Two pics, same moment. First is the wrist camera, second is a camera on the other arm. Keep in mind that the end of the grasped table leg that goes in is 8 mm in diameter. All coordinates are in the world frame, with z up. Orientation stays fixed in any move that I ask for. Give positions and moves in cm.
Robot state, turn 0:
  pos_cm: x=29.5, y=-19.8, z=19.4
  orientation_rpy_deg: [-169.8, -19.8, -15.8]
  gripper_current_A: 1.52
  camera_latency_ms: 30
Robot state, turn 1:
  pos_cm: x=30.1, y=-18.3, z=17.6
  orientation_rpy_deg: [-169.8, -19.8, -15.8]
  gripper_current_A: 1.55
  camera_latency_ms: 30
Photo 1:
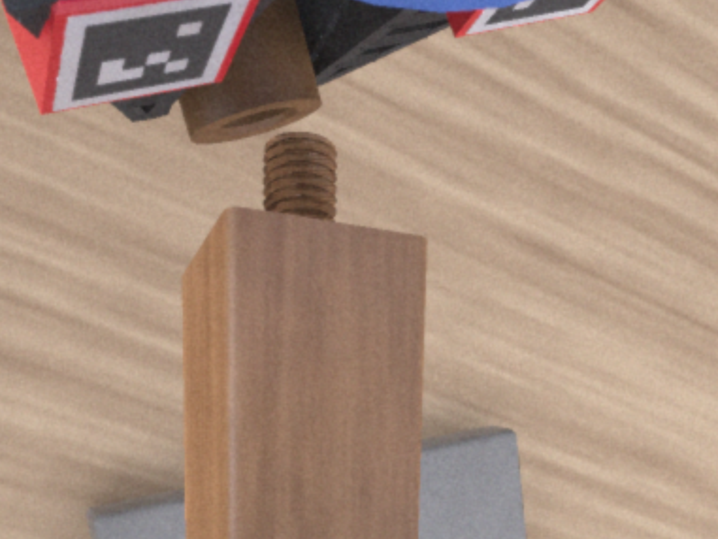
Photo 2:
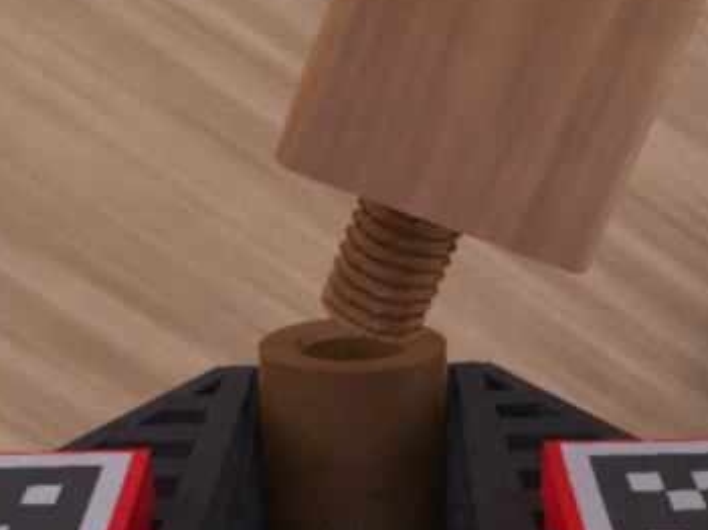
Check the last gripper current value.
1.55 A
